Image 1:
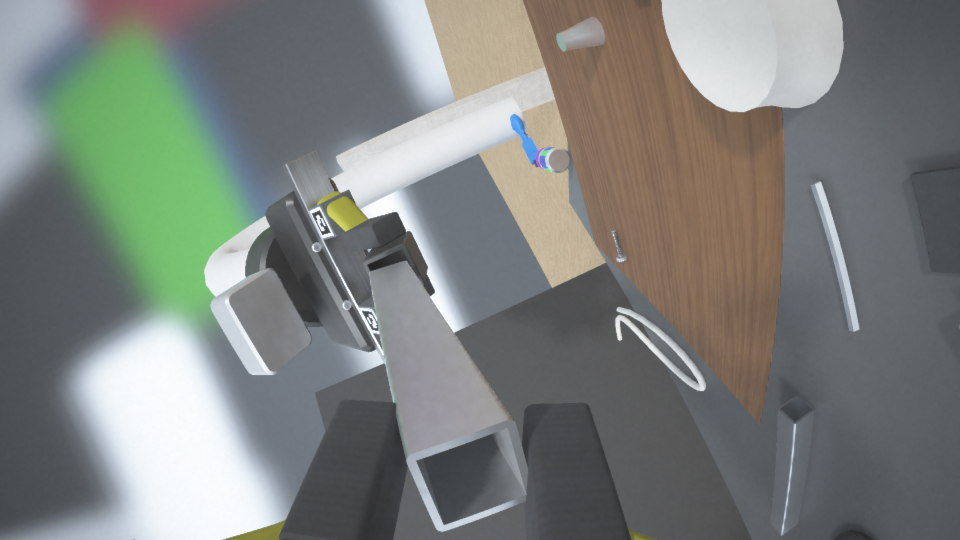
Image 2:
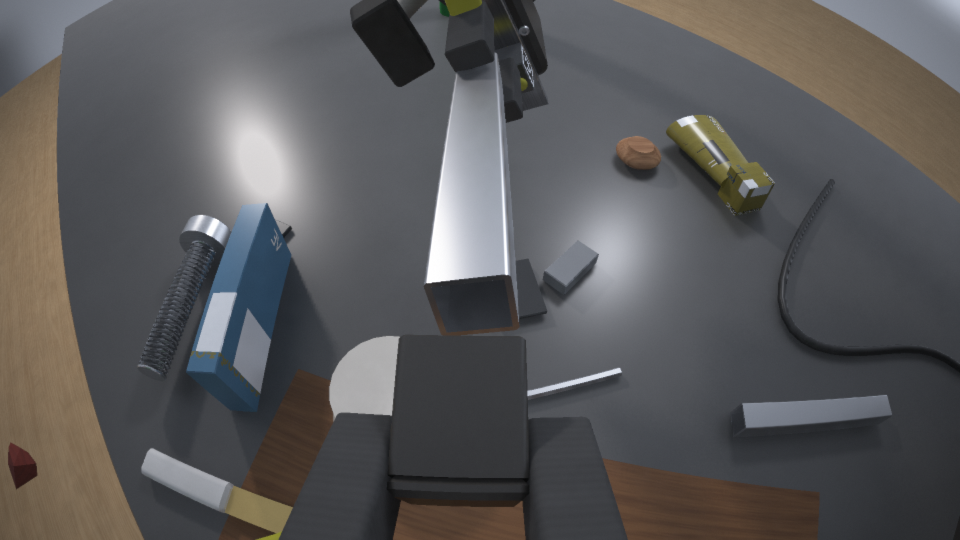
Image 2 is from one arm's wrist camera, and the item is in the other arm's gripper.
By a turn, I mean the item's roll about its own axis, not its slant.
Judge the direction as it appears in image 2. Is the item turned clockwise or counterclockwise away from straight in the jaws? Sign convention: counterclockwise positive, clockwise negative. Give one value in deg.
-15
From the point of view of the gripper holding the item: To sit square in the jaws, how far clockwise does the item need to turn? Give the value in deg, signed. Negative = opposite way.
+15
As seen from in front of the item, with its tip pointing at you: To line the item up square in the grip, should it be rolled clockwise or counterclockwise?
counterclockwise
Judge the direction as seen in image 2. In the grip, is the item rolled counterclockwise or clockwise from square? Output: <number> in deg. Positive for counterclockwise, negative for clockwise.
-15
